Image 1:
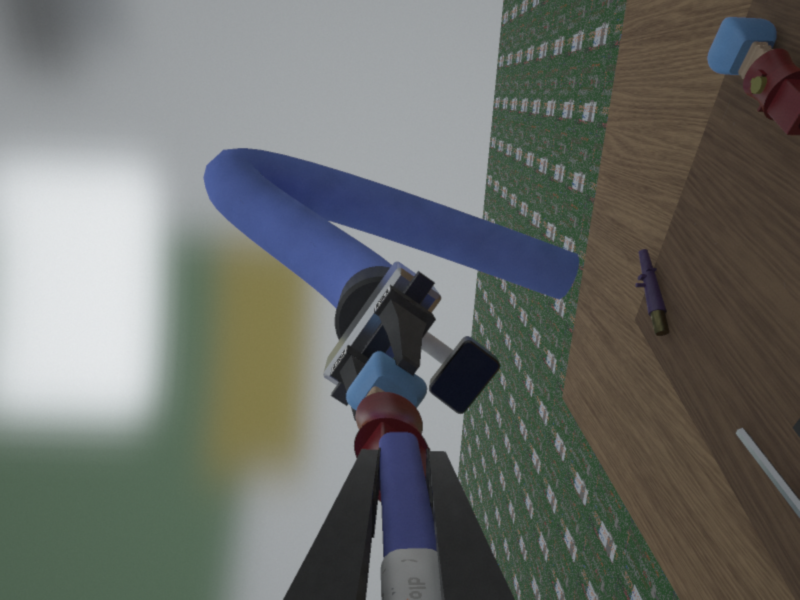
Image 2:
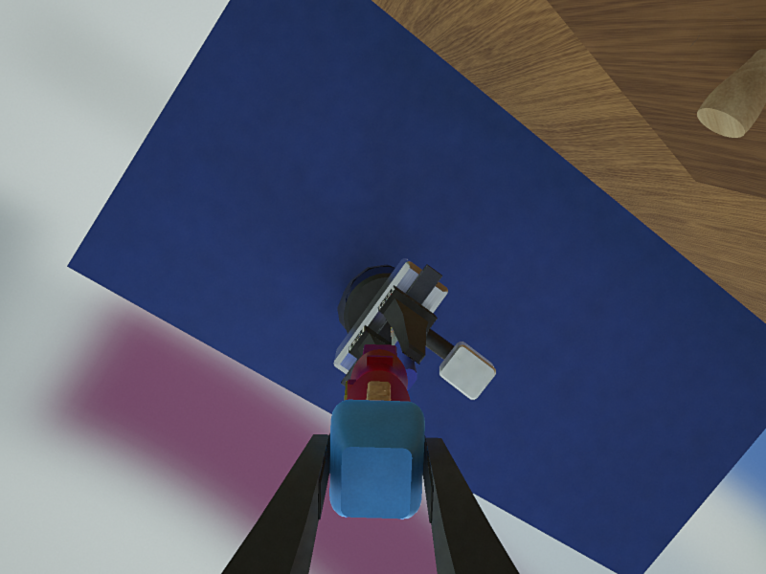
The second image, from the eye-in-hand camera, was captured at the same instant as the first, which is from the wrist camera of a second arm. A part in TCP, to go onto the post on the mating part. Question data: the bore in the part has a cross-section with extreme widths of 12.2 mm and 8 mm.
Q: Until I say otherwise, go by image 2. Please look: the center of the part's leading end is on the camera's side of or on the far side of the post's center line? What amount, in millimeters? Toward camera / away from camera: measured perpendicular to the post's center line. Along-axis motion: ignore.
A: Camera's side, 8.0 mm
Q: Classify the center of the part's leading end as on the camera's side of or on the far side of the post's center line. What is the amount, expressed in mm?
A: Camera's side, 8.0 mm
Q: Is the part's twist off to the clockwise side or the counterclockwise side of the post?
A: counterclockwise
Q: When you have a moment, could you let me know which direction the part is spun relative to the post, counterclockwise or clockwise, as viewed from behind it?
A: Counterclockwise
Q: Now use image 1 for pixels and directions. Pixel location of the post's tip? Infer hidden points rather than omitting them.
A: (398, 444)
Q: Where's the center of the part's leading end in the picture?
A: (395, 485)
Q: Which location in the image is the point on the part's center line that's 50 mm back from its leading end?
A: (389, 419)
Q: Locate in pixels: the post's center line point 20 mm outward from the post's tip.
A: (395, 417)
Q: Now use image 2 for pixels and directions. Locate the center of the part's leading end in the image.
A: (379, 365)
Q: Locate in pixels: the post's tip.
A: (406, 380)
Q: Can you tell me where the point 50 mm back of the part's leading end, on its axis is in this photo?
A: (378, 410)
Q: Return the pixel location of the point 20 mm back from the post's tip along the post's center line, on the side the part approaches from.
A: (408, 397)
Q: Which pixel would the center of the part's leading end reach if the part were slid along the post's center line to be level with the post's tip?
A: (379, 363)
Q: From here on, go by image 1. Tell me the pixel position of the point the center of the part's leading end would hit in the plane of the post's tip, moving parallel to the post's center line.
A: (395, 488)
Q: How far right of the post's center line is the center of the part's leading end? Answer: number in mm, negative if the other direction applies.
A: -2.2
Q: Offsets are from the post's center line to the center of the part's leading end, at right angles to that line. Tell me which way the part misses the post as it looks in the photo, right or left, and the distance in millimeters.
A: Left, 2.2 millimeters
